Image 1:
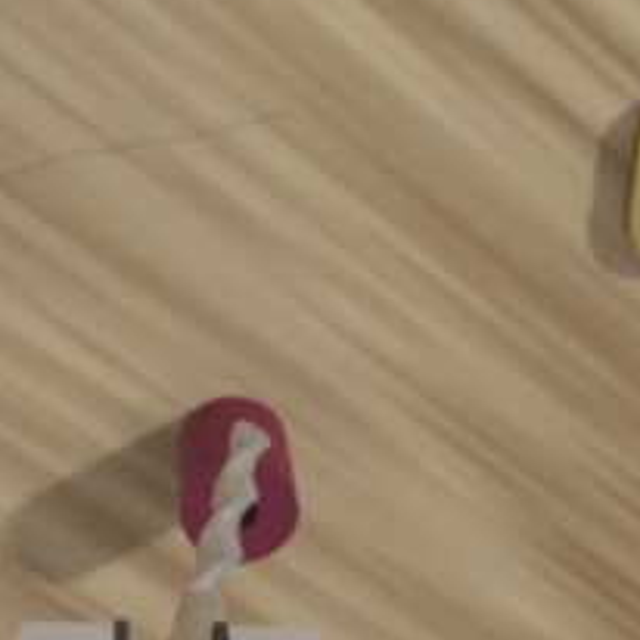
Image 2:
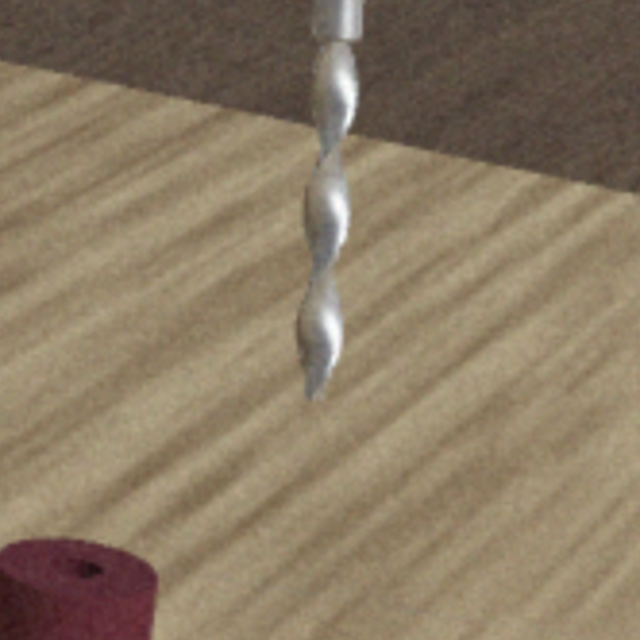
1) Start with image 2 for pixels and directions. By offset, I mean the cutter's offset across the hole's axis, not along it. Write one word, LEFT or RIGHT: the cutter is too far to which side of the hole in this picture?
RIGHT

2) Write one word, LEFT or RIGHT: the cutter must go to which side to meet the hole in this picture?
LEFT

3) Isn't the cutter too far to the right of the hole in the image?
Yes

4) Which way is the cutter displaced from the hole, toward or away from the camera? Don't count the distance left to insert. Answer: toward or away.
away

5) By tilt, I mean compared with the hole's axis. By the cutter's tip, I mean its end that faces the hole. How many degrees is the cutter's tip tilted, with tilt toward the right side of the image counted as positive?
3°

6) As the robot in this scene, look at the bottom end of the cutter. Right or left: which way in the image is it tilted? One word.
right

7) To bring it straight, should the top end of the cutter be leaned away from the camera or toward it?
Lean it 11 degrees toward the camera.

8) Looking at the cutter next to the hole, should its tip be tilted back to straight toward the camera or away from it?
Its tip should be tilted back away from the camera.
